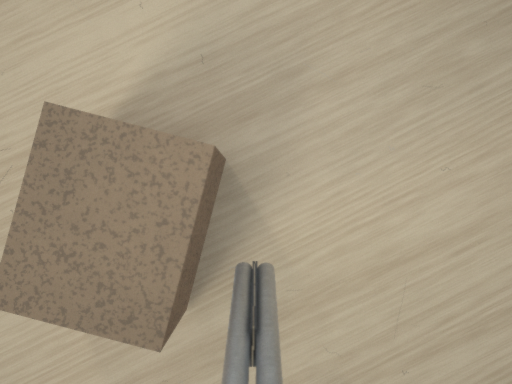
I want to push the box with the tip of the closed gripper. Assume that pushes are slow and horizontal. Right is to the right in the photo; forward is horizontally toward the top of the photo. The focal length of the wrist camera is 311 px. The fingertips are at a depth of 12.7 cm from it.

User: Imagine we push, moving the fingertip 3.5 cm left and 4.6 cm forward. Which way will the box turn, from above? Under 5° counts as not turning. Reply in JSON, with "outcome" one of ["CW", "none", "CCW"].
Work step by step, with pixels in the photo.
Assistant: The push goes from [254, 277] to [169, 165].
In the photo, it goes mostly up.
The center of mass is at [126, 221]. Projected to the push's height, it's at [108, 224].
The push's line passes right of the center of mass.
Pushing up, right of the center of mass, turns it counterclockwise.
Answer: {"outcome": "CCW"}

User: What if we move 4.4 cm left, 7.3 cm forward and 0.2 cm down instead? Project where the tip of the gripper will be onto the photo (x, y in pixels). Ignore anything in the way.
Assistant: [148, 100]

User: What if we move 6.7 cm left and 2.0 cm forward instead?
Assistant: [92, 229]

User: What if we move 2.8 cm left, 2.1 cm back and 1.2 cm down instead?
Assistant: [193, 318]

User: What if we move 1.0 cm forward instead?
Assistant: [254, 253]

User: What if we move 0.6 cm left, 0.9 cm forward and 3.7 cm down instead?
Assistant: [244, 242]

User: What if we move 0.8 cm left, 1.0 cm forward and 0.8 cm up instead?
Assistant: [232, 257]
